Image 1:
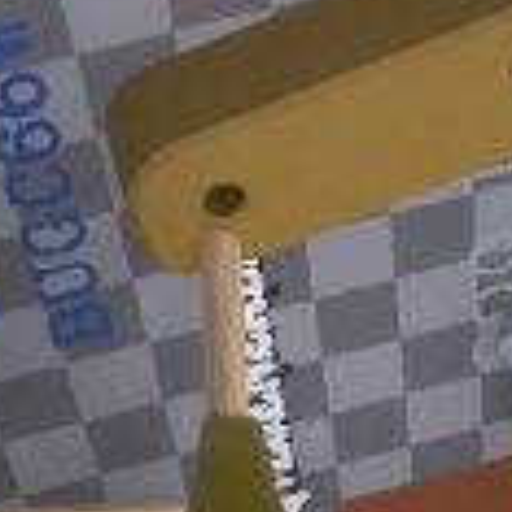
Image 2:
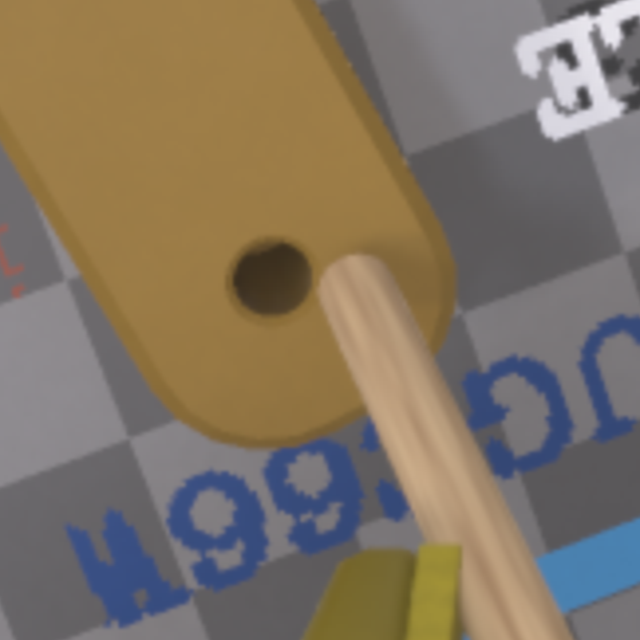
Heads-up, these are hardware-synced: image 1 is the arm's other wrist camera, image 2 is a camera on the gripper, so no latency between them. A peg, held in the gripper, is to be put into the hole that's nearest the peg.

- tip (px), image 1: x=220, y=247
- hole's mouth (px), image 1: x=224, y=203
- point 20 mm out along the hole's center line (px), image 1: x=267, y=317
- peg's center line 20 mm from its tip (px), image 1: x=225, y=376
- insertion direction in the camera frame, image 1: [-0.21, -0.62, 0.75]
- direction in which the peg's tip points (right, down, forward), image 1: [-0.02, -0.68, 0.73]
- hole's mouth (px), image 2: x=273, y=281
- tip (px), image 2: x=355, y=288
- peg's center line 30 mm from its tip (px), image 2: x=477, y=548
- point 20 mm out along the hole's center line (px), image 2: x=305, y=384
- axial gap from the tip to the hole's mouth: 0.002 m
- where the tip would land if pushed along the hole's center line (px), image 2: x=352, y=278
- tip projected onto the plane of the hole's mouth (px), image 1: x=217, y=236

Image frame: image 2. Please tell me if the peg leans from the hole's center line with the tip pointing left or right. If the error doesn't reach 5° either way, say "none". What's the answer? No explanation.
none

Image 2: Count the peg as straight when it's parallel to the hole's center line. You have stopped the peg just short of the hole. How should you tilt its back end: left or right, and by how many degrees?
Left, 2°

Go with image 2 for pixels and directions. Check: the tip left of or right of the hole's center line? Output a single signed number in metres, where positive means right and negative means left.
0.004

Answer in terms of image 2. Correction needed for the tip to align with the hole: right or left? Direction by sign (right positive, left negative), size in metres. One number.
-0.004

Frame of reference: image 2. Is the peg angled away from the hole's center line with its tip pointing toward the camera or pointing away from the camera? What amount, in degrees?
toward, 11°

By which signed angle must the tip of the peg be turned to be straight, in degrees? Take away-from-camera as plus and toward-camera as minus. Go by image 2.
+11°

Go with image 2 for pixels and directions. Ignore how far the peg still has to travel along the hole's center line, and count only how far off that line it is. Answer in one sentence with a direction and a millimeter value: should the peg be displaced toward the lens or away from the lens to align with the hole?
It should be displaced 2 mm toward the lens.

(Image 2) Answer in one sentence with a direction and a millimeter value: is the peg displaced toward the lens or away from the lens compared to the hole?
It is displaced 2 mm away from the lens.
